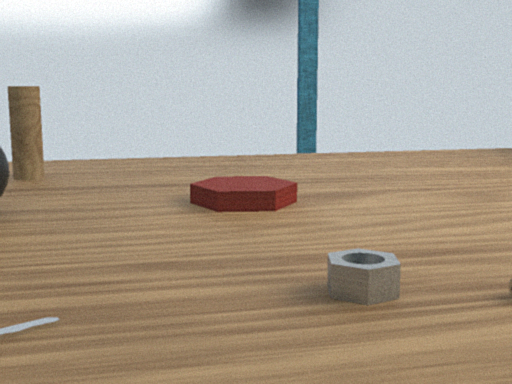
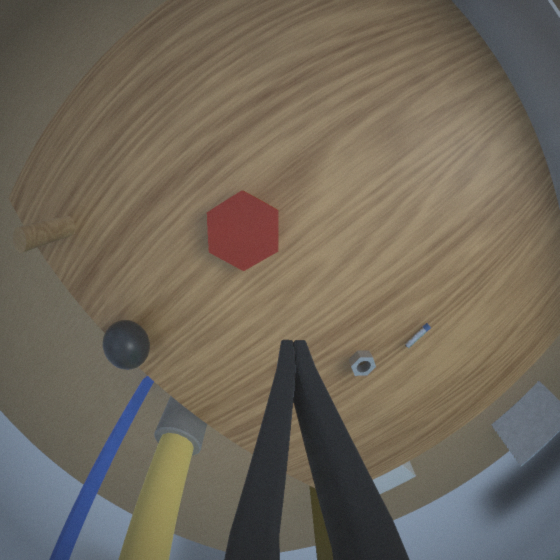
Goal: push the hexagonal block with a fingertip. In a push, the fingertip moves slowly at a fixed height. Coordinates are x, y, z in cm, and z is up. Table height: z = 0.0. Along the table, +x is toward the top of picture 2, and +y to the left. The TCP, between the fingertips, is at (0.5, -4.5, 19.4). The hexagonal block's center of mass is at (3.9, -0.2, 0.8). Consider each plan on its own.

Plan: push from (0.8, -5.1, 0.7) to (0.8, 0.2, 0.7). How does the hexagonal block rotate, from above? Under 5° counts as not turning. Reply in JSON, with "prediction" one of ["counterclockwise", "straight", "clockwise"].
{"prediction": "clockwise"}

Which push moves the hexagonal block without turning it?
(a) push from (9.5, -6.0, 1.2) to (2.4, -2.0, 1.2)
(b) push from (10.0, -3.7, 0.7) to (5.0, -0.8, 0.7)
(b)

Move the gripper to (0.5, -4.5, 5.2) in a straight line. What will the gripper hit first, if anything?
Nothing

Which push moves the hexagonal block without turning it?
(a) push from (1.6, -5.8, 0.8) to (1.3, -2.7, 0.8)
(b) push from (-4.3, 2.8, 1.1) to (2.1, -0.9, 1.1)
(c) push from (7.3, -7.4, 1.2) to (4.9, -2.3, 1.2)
(c)

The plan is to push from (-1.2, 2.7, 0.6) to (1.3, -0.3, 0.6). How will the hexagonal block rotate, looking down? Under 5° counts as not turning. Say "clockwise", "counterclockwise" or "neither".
counterclockwise

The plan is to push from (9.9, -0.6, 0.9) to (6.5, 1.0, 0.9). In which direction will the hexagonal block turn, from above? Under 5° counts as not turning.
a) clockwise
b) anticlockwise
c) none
b

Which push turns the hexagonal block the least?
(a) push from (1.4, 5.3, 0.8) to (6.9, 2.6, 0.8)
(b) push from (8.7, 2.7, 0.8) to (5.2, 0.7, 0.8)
(b)

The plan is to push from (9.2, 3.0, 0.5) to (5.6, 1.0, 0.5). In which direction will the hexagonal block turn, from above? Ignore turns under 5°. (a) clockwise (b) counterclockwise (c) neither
c

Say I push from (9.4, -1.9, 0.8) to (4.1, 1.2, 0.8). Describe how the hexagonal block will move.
It slides, and turns counterclockwise by about 30° (seen from above).

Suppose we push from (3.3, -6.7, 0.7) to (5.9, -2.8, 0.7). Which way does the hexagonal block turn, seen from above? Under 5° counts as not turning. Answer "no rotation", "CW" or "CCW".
CCW

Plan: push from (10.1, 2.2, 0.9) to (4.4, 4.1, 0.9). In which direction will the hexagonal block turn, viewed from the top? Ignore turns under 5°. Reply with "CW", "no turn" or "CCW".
CCW
